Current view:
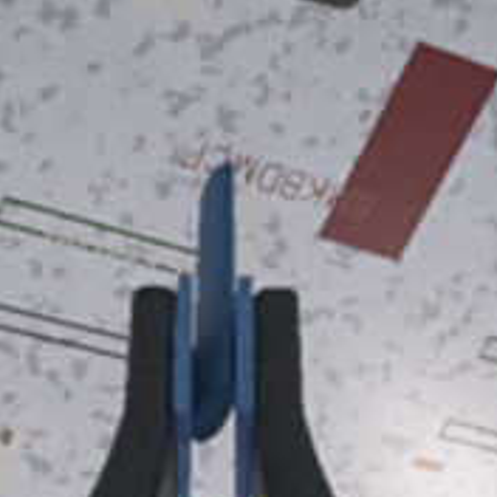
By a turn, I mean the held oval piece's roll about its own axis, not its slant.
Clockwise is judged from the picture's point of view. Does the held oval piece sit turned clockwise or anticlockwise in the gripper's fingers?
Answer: Clockwise

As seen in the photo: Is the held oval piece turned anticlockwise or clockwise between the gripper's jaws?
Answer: Clockwise

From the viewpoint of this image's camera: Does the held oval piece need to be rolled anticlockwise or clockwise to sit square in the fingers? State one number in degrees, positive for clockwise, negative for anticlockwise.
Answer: -24

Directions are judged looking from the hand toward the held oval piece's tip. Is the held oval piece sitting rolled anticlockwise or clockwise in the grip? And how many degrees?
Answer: Clockwise, 24°
